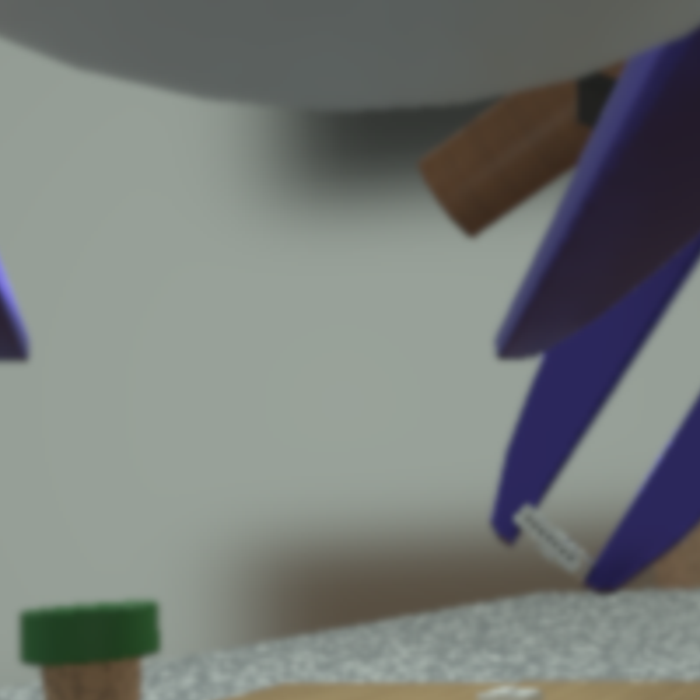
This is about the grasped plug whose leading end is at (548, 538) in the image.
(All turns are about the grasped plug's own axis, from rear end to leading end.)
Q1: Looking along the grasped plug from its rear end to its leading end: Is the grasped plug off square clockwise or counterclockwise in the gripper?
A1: counterclockwise

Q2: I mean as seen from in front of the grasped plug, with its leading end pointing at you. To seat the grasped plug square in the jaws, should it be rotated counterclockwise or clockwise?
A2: counterclockwise
